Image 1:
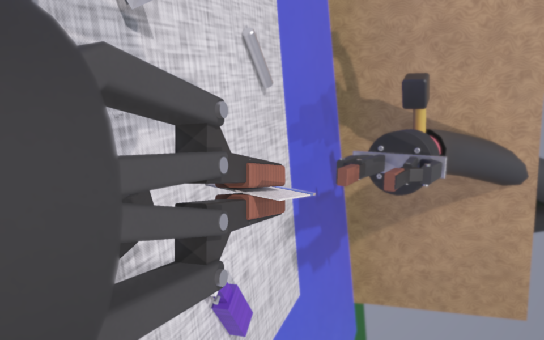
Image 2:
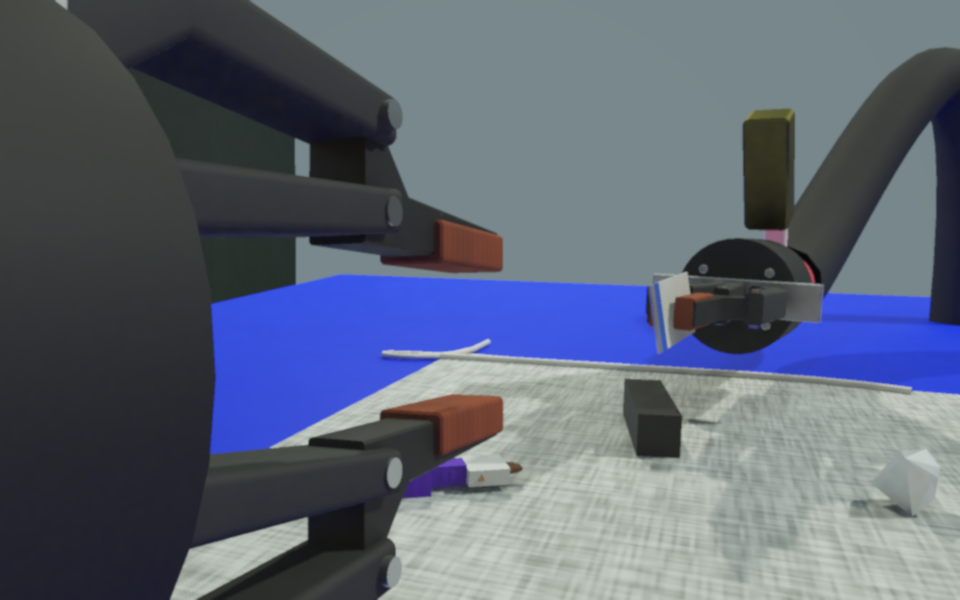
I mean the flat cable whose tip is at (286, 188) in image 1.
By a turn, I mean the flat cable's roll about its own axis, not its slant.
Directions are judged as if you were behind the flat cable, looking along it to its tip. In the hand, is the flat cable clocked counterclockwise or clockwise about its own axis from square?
clockwise
